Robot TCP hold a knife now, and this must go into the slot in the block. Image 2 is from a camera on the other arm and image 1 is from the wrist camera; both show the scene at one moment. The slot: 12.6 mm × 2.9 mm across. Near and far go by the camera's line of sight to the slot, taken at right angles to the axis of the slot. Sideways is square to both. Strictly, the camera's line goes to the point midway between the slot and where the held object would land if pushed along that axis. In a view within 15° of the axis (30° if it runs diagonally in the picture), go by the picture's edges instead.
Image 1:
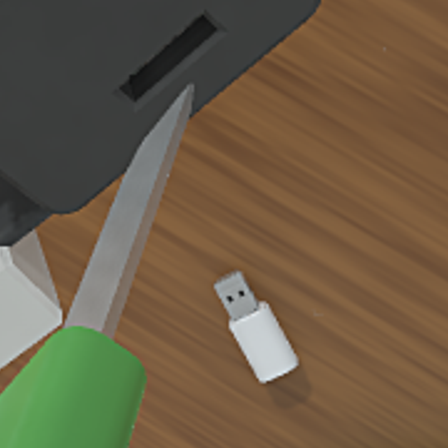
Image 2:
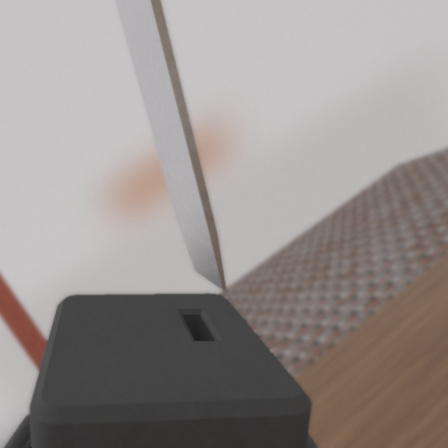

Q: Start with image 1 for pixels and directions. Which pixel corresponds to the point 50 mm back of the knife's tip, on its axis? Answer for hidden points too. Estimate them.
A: (72, 367)
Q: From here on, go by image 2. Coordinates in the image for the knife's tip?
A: (209, 279)
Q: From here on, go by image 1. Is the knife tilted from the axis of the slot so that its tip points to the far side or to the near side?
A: far side
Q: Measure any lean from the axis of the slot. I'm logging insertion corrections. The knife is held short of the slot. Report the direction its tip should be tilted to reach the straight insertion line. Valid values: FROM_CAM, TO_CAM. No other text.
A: TO_CAM
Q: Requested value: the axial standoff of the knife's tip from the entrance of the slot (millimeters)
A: 7.2 mm
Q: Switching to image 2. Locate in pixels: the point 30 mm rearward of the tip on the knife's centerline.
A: (147, 43)
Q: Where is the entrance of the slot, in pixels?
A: (198, 323)
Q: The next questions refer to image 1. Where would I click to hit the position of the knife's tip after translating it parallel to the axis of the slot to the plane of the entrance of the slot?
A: (157, 80)
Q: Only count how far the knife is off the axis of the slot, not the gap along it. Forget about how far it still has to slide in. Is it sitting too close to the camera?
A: No
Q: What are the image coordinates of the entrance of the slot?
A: (168, 62)
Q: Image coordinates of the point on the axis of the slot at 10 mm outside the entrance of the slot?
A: (183, 109)
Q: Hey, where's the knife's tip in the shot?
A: (167, 114)
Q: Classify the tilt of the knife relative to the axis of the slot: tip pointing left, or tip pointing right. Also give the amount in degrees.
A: right, 15 deg
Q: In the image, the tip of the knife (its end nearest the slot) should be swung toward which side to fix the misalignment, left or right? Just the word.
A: left
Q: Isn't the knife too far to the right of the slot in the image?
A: No
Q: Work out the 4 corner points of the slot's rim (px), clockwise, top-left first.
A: (119, 91), (203, 17), (219, 32), (135, 105)
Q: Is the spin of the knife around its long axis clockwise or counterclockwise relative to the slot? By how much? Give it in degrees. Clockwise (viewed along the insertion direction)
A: counterclockwise, 13 deg
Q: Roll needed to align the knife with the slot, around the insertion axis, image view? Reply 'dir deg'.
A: cw 13
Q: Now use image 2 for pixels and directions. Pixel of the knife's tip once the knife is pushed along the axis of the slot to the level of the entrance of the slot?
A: (207, 328)
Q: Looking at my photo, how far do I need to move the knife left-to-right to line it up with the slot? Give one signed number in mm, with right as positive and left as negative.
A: -1.3 mm
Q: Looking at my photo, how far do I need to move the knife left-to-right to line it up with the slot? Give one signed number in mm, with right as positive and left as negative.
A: -1.3 mm
